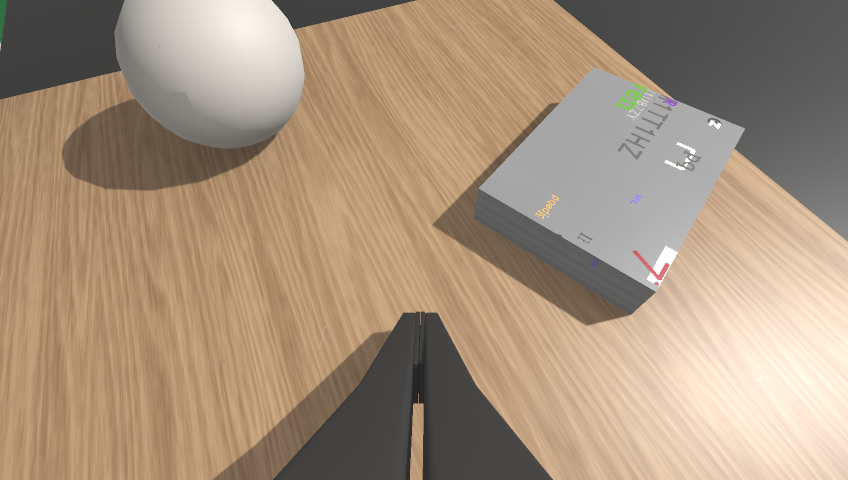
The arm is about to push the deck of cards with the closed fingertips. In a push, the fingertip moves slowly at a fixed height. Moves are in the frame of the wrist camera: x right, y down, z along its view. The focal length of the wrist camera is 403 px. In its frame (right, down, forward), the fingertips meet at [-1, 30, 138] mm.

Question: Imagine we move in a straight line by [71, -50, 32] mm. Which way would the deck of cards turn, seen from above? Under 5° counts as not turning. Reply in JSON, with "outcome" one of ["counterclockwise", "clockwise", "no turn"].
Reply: {"outcome": "no turn"}

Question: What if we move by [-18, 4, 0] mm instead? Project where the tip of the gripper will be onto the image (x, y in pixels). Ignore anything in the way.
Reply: [367, 339]

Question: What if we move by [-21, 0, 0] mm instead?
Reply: [359, 328]
